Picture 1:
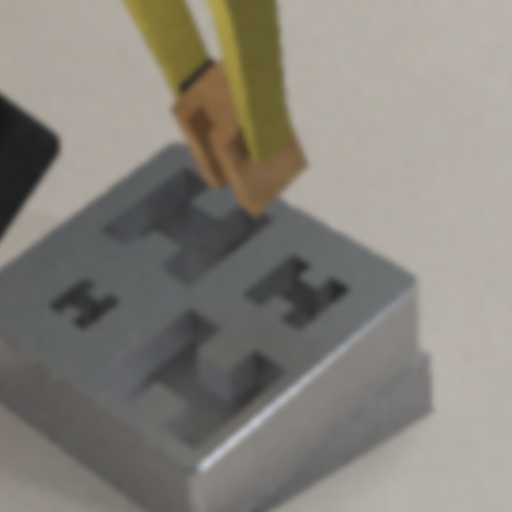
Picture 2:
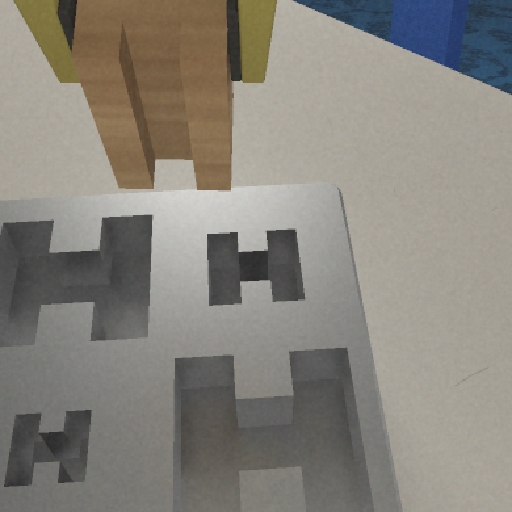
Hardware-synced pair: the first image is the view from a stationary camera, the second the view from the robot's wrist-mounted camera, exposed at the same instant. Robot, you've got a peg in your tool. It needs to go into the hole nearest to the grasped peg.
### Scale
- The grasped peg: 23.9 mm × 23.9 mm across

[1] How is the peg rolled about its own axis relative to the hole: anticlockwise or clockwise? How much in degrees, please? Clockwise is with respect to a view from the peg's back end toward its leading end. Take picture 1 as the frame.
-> Clockwise, 4.1 deg

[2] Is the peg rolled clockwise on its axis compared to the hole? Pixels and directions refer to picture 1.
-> Yes

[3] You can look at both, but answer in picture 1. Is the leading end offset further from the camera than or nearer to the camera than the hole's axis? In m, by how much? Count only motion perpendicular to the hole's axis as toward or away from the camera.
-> Further, 0.0119 m

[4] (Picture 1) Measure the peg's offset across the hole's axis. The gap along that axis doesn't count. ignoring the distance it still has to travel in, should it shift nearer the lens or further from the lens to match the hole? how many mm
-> nearer the lens, 11.9 mm

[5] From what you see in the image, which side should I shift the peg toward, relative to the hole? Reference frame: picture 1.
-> The right

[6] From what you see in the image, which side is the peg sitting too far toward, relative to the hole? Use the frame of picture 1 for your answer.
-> The left

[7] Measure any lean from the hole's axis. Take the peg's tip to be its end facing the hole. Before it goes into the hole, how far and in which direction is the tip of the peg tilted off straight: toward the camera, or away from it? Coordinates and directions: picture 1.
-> 13.9° away from the camera

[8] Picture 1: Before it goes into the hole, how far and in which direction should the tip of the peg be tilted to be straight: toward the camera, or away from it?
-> 13.9° toward the camera
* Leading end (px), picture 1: (256,173)
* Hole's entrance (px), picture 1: (296,291)
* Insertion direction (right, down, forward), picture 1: [0.16, 0.76, 0.63]
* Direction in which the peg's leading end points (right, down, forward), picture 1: [0.37, 0.56, 0.74]
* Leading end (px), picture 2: (177,140)
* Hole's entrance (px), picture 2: (254,265)
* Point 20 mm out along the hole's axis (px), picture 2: (252,213)
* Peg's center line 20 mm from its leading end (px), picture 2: (168,83)
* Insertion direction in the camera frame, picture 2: [0.01, 0.58, 0.81]
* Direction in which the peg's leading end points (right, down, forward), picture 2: [-0.04, 0.30, 0.95]
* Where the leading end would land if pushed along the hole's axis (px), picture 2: (195,265)
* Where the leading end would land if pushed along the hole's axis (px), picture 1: (262,267)
